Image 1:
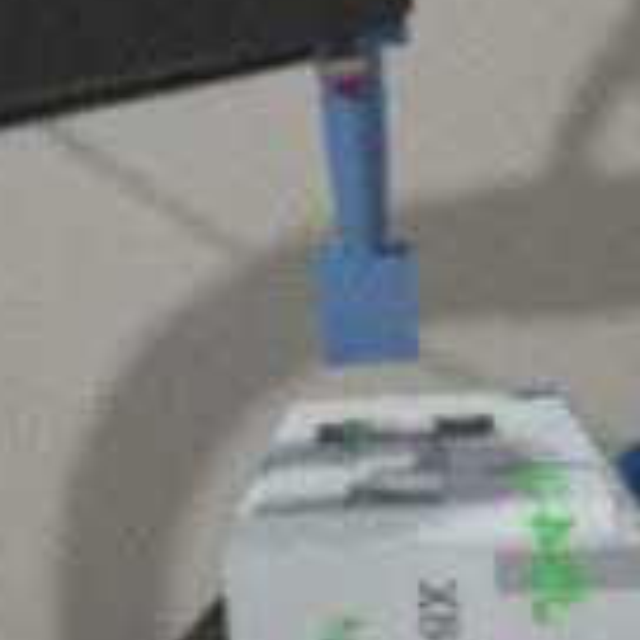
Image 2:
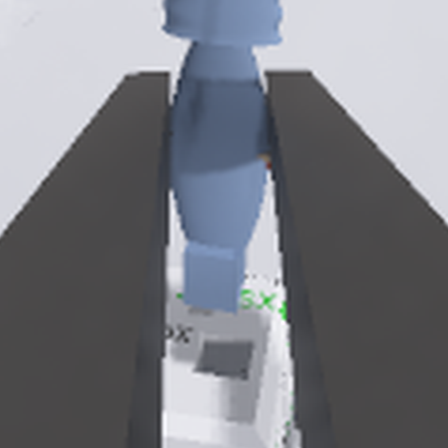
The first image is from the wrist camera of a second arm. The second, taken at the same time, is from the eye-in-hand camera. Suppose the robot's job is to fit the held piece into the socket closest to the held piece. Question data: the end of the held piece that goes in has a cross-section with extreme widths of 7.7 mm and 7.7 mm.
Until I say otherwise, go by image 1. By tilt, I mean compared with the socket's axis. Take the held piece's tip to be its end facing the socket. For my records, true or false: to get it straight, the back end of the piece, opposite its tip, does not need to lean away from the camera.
False
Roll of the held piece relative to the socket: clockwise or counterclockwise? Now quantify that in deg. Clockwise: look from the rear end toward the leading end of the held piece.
0°
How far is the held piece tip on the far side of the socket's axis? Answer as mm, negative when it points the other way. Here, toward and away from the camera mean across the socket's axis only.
0.9
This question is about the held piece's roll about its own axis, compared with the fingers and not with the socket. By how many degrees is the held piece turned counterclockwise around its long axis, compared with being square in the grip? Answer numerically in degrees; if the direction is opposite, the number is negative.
-11
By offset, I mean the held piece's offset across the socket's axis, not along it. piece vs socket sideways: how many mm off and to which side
0.9 mm, left
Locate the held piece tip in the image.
[373, 354]
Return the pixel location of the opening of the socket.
[392, 490]
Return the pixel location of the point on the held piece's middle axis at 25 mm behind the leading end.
[349, 56]
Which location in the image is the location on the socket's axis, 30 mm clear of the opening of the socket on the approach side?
[371, 140]
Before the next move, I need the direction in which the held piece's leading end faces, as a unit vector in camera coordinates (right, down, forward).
[0.08, 0.97, 0.23]
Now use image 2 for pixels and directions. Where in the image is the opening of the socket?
[224, 356]
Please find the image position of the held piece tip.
[214, 291]
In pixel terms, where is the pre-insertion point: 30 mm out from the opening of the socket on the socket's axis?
[217, 177]
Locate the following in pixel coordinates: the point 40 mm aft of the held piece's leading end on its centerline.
[221, 37]
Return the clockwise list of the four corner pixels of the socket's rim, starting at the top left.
[202, 333], [254, 340], [247, 380], [192, 372]
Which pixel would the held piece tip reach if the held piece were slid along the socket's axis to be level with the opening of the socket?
[217, 359]
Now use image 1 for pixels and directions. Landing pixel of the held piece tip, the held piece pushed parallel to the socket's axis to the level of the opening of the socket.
[382, 488]
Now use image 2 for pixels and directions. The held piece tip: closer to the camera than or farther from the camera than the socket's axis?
Closer
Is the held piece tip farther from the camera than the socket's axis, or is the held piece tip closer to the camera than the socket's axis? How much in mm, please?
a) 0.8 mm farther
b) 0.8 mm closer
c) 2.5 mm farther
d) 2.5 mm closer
b
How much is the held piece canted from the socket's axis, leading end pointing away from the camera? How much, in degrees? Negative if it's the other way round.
1
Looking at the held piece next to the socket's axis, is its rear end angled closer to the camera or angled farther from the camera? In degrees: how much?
Closer, 1°
